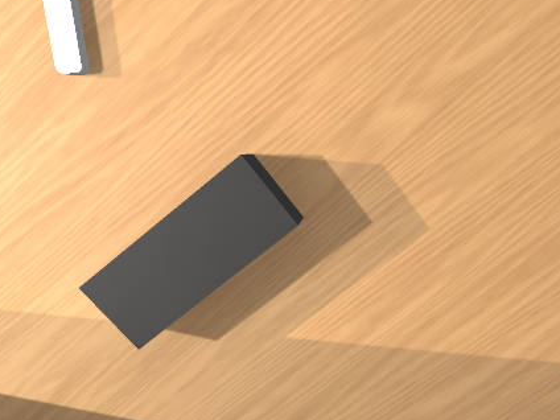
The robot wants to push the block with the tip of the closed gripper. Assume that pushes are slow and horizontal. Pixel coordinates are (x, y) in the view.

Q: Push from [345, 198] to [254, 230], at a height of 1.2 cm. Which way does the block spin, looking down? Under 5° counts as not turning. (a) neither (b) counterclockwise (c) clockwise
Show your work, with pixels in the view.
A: In the view, it goes mostly left.
The center of mass is at [196, 250].
The push's line passes through the center of mass.
Pushing left, through the center of mass, slides it with almost no turn.
Answer: a
